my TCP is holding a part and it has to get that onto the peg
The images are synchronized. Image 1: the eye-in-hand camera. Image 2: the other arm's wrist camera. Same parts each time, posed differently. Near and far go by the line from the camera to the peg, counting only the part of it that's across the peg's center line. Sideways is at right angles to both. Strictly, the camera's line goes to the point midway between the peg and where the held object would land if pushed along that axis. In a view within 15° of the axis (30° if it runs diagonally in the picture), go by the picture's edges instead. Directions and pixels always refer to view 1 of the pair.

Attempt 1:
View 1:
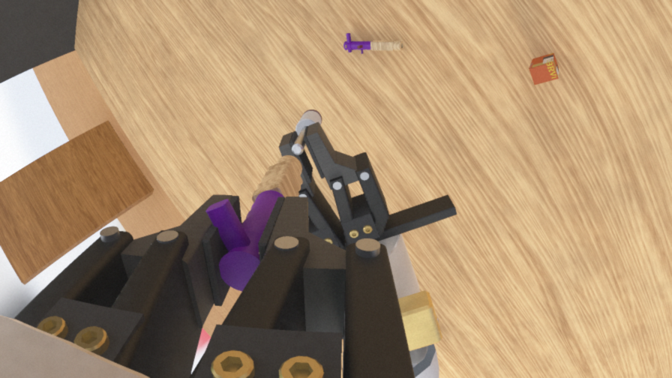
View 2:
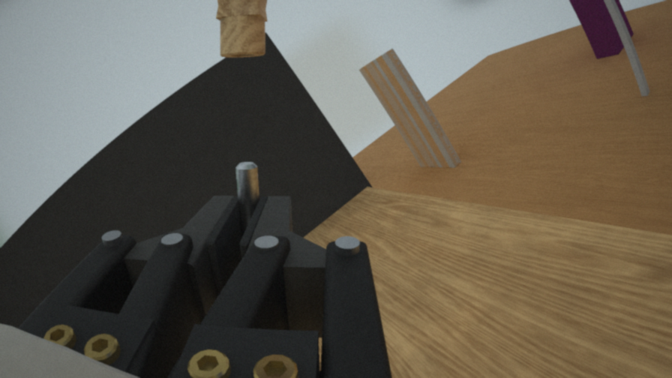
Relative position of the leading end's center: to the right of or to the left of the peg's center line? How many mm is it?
0.0 mm

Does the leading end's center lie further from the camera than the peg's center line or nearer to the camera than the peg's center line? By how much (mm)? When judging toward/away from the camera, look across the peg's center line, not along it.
0.0 mm

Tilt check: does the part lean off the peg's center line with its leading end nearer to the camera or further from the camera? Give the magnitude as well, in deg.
0.0°
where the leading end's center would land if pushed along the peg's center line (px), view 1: x=297, y=149
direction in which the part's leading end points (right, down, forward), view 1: [0.03, -0.37, 0.93]

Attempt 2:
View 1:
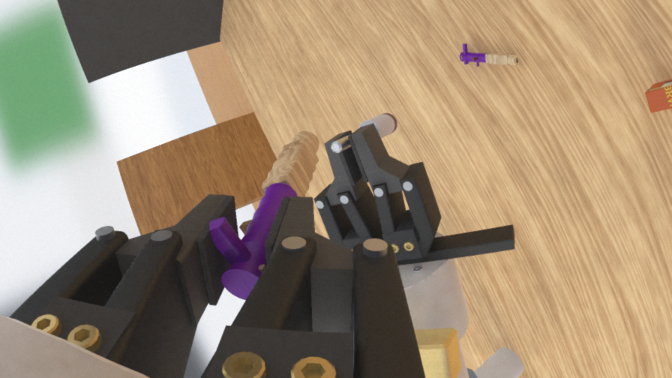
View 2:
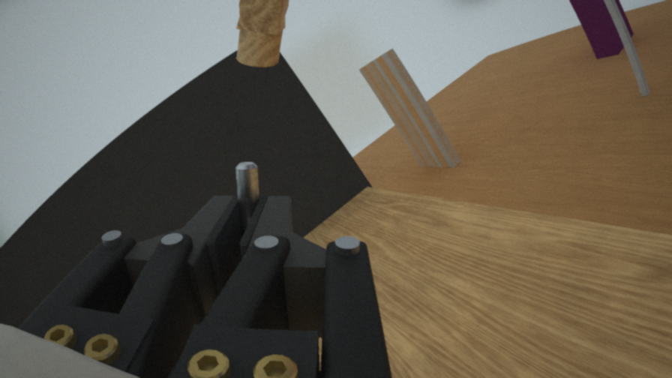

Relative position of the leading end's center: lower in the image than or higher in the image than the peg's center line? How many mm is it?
6.7 mm higher

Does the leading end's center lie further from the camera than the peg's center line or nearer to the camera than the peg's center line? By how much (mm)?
2.8 mm nearer

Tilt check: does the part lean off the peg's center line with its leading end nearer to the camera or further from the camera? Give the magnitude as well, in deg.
10.0° further
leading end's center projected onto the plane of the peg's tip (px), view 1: x=334, y=131
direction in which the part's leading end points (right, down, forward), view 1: [0.13, -0.56, 0.82]

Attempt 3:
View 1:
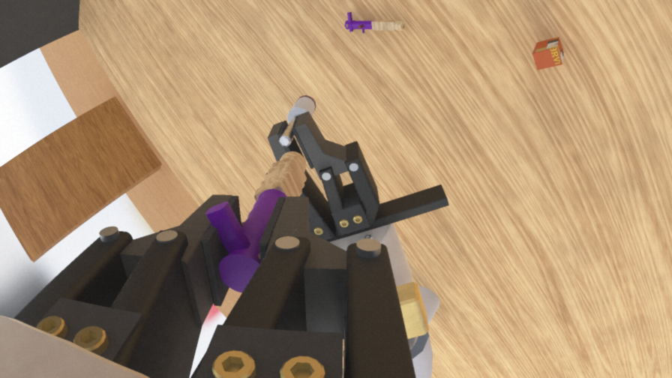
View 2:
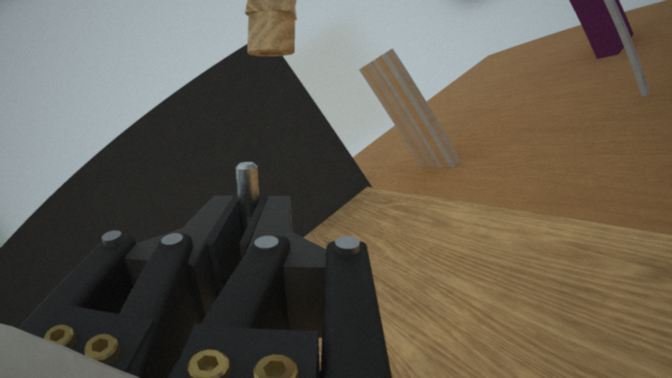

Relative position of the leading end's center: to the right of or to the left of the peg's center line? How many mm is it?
7.5 mm right

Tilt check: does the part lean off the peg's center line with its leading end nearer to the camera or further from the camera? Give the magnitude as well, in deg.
2.2° further
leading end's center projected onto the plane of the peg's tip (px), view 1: x=302, y=142
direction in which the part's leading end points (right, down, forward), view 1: [0.06, -0.40, 0.91]

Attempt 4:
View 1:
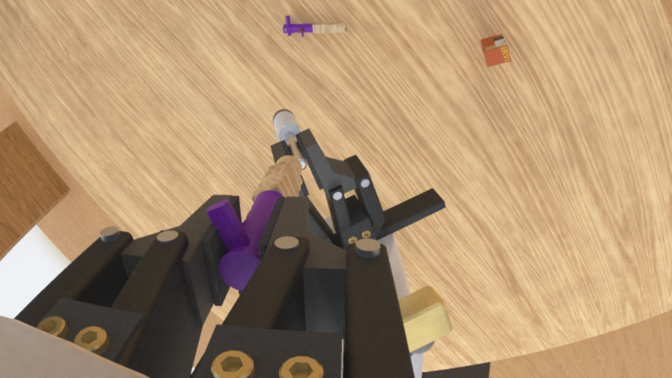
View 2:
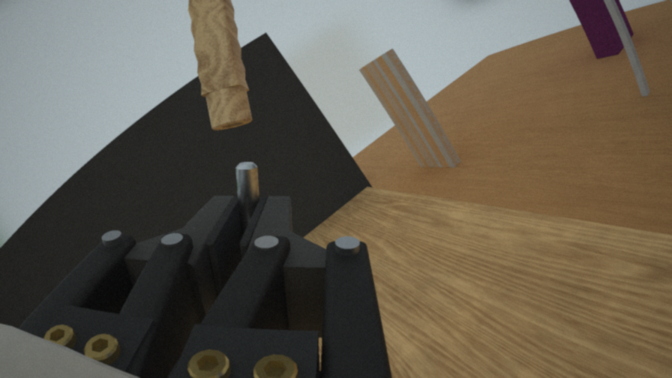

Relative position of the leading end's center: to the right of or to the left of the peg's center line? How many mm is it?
5.2 mm left

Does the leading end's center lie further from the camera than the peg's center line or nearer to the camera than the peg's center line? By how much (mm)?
4.8 mm nearer

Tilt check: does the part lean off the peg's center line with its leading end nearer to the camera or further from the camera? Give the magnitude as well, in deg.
8.6° further
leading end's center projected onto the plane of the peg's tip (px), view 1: x=286, y=159
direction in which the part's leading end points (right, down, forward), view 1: [0.03, -0.37, 0.93]

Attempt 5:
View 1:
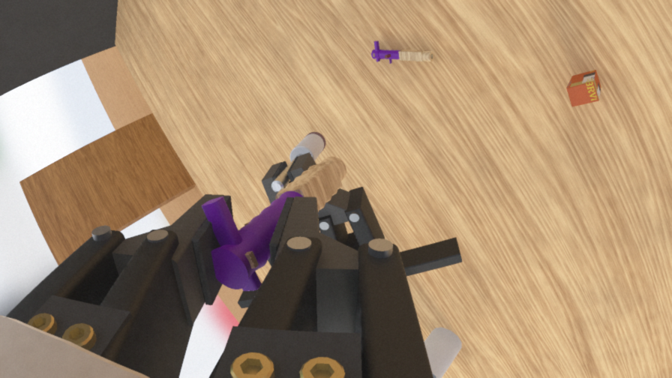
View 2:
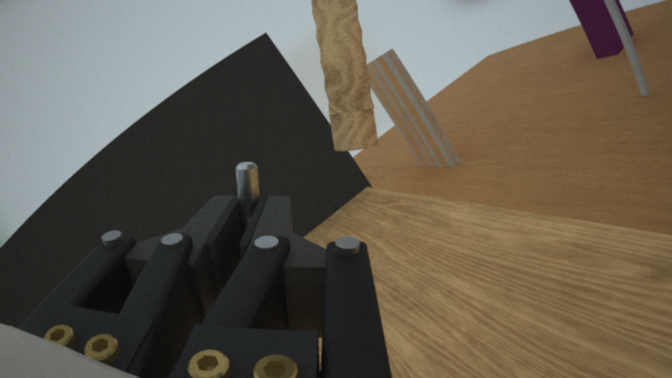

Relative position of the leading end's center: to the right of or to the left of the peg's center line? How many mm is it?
25.5 mm right

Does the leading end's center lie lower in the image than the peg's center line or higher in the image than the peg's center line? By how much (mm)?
10.8 mm higher
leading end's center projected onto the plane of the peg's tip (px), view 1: x=335, y=166
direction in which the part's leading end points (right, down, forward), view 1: [0.33, -0.36, 0.87]
